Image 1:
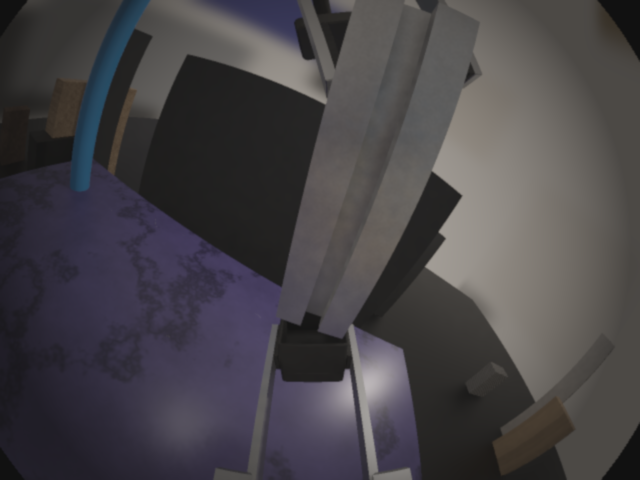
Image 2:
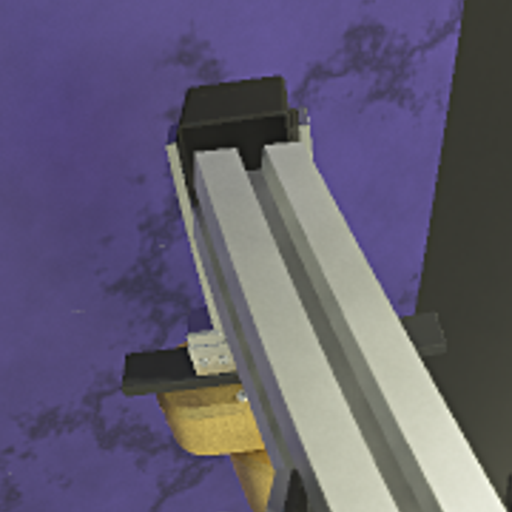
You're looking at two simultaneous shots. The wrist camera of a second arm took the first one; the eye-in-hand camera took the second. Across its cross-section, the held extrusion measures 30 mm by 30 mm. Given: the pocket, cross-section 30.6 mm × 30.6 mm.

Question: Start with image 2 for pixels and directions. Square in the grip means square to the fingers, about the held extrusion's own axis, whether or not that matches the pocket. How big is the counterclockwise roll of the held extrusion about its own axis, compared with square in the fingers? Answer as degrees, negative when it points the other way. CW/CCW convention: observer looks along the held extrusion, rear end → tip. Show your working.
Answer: Across its tip, its midline runs from [193, 195] to [295, 183]
Square in the fingers, that would run from [195, 205] to [295, 173]
So it's rolled about 15° clockwise
Answer: -15

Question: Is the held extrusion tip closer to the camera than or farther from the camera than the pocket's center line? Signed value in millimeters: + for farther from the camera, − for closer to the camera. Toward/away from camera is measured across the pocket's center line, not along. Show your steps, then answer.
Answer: Image 2: tip at [245, 189], pocket at [239, 168]
Image 1: tip at [316, 303], pocket at [312, 322]
Let g be the gap along the axis, d the offset away from image 2's camera, and s the offset to the right in image 2
s ≈ 1.8 mm
In image 2 it looks 5.9 mm out along the axis: 0.47 g + 0.88 d - 0.01 s = 5.9
In image 1 it looks 8.8 mm out along the axis: 0.75 g - 0.65 d - 0.11 s = 8.8
Solving: g = 12.2 mm, d = 0.2 mm
Answer: 0.2

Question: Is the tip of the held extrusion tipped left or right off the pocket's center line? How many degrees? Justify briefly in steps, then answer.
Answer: Tip at [245, 189]
50 mm back along its center line: [303, 327]
If it were straight, that would be at [245, 303]
The difference has a component of 59.0 px right
At about 4.4 px/mm, that's 59.0 / 4.4 = 13.4 mm
Its rear end leans asin(13.4 / 50) = 16° that way, so its tip points left
Answer: left, 16 deg

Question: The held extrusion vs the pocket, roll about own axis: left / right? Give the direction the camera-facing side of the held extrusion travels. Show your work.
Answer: Across its tip, its midline runs from [193, 195] to [295, 183]
Matched to the pocket, that would run from [194, 203] to [295, 175]
So it's rolled about 12° right
Answer: right

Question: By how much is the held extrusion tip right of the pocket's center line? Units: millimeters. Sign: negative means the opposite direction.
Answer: 1.8

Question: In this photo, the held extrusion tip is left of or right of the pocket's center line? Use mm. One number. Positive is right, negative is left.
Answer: 1.8

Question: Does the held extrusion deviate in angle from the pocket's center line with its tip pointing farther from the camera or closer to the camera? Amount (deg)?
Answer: closer, 12 deg

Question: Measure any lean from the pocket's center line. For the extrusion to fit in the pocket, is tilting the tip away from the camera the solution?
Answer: Yes

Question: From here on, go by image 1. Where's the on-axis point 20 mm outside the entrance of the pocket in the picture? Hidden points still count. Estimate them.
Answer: [312, 289]

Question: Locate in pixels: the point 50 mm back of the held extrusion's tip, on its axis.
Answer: [351, 210]

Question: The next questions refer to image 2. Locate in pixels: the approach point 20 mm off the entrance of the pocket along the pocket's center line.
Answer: [238, 203]

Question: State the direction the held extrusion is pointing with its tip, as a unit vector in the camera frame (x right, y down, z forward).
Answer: [-0.42, -0.69, 0.59]

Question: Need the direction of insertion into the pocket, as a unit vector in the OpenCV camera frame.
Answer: [-0.20, -0.55, 0.81]

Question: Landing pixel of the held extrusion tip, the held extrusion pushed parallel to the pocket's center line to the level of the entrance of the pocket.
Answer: [245, 169]

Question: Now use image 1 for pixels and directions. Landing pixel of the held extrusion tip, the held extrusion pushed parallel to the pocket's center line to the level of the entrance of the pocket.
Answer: [316, 322]

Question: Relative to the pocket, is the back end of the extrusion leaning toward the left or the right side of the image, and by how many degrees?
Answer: Toward the right side, 14 degrees

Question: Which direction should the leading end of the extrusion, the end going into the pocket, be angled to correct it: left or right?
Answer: right
